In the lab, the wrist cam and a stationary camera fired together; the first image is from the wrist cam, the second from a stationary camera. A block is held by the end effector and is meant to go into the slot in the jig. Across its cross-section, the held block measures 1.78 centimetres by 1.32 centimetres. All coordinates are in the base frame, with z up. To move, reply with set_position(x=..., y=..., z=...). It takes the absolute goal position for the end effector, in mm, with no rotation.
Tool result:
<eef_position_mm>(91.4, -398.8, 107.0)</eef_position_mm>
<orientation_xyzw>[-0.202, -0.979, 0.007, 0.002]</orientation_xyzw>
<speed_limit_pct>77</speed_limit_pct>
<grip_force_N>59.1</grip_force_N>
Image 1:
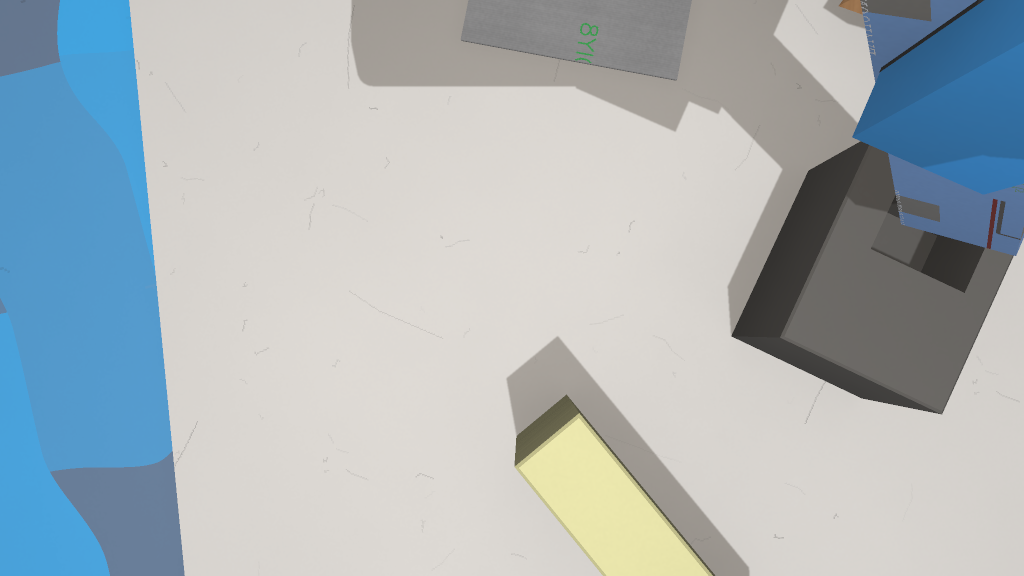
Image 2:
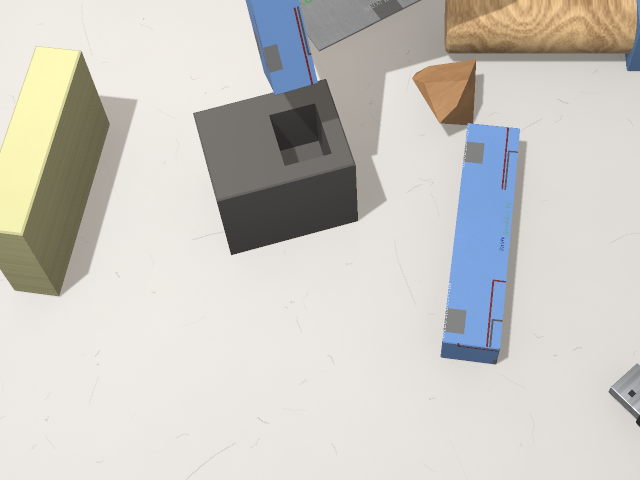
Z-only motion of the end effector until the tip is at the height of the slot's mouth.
set_position(x=91.4, y=-398.8, z=84.4)
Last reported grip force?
59.1 N
